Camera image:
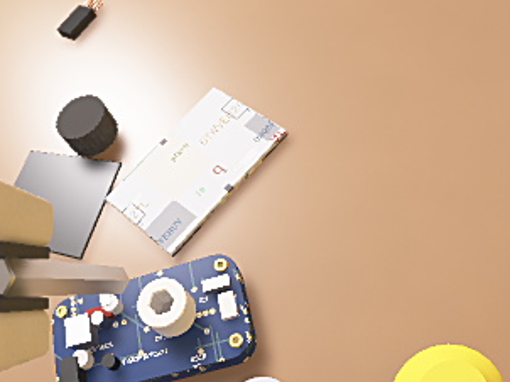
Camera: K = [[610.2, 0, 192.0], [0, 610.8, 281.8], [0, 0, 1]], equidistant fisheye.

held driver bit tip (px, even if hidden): [116, 280]
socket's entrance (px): [161, 302]
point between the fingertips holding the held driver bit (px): [22, 277]
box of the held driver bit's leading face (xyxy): [104, 268, 127, 291]
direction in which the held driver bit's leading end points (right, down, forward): [0.24, 0.01, 0.97]
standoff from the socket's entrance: 34.3 mm
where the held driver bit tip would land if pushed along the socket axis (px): [158, 316]
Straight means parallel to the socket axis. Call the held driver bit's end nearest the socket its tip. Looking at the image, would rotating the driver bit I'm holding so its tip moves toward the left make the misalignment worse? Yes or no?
Yes
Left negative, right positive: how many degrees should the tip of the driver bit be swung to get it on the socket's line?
2°
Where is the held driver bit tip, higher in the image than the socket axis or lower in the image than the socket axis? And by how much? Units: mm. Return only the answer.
lower, 5.1 mm
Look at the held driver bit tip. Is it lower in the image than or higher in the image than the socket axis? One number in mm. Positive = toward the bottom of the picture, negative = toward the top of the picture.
5.1
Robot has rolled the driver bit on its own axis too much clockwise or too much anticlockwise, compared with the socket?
clockwise
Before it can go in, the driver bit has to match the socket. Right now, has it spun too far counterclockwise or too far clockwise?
clockwise
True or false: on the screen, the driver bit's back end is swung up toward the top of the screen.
False
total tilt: 21°
